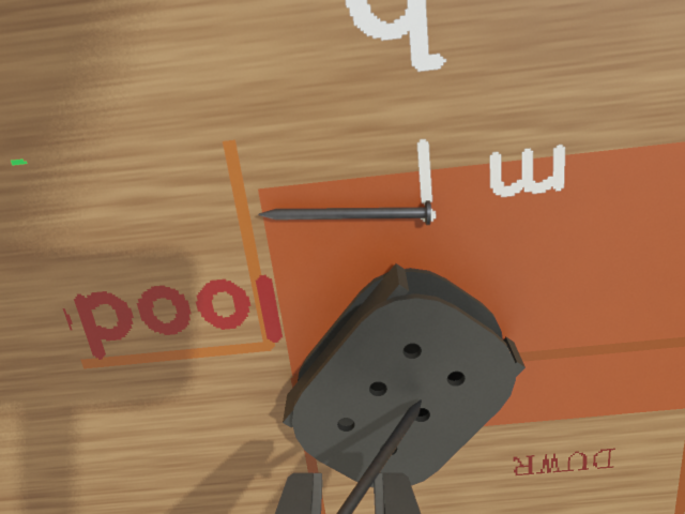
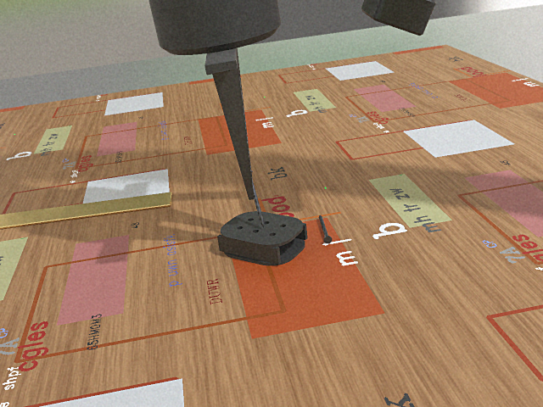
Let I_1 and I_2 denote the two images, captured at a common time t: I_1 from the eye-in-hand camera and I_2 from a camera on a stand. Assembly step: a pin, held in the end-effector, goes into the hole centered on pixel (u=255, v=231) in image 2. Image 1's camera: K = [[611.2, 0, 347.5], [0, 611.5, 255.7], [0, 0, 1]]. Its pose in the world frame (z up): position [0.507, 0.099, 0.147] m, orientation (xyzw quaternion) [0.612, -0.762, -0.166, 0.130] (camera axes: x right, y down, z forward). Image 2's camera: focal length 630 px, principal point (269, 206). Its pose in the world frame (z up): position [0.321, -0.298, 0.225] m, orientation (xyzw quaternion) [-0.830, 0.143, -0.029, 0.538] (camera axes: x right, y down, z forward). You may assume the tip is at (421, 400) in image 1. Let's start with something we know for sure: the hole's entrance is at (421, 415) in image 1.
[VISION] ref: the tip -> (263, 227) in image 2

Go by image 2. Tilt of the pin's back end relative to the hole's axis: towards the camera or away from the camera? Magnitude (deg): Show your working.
If it were straight, the pin would be seen about 63° from end-on
It's seen about 95° from end-on
Its back end leans 95 - 63 = 32° away from the camera, so its tip points towards the camera
Answer: Away, 32 degrees
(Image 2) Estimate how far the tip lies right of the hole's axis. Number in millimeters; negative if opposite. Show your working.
Tip at (263, 227), hole at (255, 231)
Gap along the axis ≈ 1.6 mm
Pushed straight in, it lands at (264, 229)
Its miss has a component of 8.3 px right
Scale that way ≈ 1.37 px/mm
Offset = 8.3 / 1.37 = 6.1 mm
Answer: +6.1
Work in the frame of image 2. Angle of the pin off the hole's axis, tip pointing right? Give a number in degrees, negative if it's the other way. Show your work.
Tip at (263, 227)
20 mm back along its center line: (256, 201)
If it were straight, that would be at (260, 203)
The difference has a component of 4.0 px left
At about 1.38 px/mm, that's 4.0 / 1.38 = 2.9 mm
Its back end leans asin(2.9 / 20) = 8° that way, so its tip points right
Answer: +8
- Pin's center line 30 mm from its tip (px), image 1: (362, 487)
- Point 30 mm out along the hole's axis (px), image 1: (435, 503)
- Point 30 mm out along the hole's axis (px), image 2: (251, 193)
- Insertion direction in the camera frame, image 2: [0.11, 0.90, 0.42]
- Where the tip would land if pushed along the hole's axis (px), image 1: (420, 396)
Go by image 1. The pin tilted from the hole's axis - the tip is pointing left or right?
Right
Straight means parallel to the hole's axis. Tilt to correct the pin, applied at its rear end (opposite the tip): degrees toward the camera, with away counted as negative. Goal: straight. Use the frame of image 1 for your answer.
4°
